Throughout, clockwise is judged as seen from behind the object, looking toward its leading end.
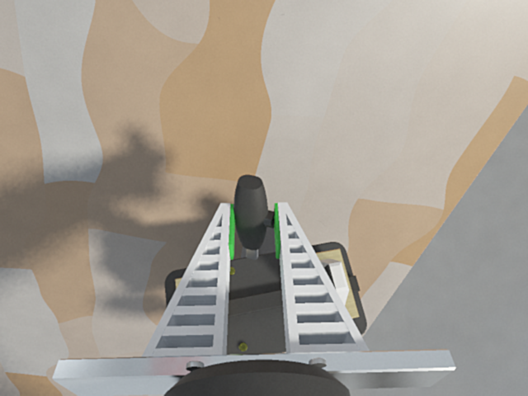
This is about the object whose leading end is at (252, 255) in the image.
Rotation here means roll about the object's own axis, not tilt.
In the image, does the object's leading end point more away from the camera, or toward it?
away
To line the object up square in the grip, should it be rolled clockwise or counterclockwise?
counterclockwise
